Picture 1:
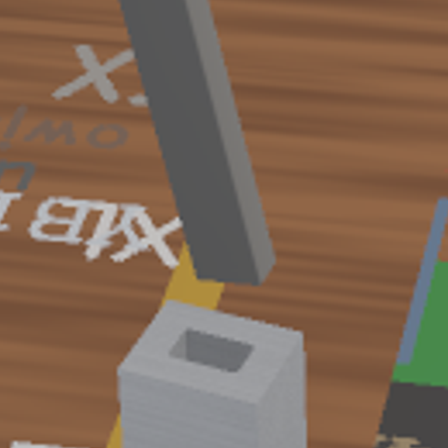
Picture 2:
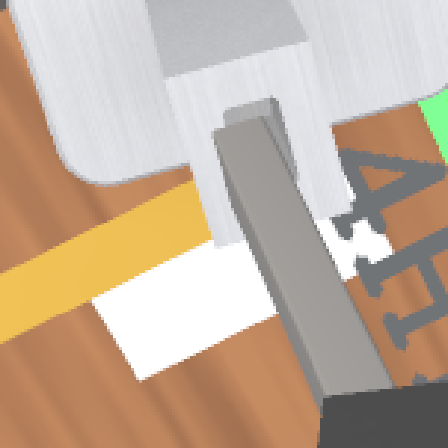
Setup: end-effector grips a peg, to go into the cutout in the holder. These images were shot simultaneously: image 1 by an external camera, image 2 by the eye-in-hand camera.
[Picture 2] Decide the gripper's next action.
Swing the peg's rear end 3.2° left and 10.0° towards the camera, pivoting on its tip. Move the peg 1.7 mm right and 3.0 mm away from the camera. Then guide it straight in.
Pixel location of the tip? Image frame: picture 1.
(236, 269)
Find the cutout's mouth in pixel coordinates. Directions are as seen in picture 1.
(211, 350)
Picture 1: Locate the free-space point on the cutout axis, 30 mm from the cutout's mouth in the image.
(201, 150)
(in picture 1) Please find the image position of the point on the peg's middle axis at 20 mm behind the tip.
(199, 135)
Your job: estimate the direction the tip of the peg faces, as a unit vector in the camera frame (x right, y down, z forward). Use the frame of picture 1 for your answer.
[0.21, 0.85, 0.49]
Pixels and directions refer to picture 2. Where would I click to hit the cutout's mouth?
(261, 147)
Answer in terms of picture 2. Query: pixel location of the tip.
(248, 163)
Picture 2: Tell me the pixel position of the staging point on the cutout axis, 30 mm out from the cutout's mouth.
(299, 256)
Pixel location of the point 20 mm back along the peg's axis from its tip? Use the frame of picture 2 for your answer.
(296, 270)
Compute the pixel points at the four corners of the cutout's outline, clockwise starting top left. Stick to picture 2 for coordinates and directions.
(220, 110), (276, 95), (300, 182), (245, 197)
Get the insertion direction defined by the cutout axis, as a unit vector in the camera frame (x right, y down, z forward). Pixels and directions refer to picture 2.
[-0.20, -0.49, 0.85]
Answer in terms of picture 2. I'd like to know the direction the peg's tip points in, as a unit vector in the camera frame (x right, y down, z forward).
[-0.29, -0.61, 0.74]
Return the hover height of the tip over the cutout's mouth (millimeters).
11.9 mm
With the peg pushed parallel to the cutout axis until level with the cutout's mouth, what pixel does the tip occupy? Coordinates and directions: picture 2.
(235, 124)
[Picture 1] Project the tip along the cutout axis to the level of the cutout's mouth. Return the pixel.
(239, 347)
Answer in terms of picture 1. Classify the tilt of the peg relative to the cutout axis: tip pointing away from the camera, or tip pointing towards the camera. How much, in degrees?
towards, 0.8°
